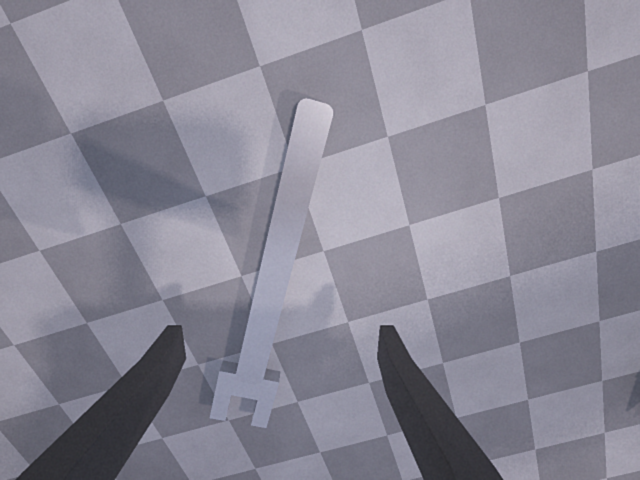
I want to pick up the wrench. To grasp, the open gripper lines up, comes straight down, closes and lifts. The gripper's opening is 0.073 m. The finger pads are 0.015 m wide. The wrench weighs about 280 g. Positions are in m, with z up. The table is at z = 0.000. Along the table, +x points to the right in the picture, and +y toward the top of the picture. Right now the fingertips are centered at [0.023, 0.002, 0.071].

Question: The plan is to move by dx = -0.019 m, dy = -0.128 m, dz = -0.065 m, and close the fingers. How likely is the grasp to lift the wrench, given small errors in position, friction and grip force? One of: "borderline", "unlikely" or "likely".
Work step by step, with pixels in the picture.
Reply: Open fingertips: [212, 442] and [322, 441]
Their height above the table: 0.006 m
Way in: clear.
Between the pads: nothing. They close 0.010 m to the side of it.
Answer: unlikely
